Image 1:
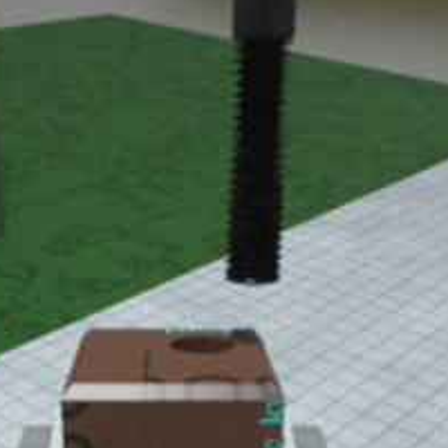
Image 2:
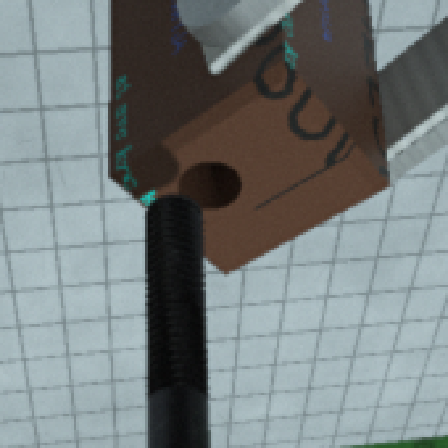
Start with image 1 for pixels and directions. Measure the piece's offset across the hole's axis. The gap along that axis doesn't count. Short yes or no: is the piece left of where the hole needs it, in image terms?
No
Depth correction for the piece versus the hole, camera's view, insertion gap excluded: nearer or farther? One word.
nearer
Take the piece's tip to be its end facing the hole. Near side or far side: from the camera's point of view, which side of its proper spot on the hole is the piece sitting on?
Far side
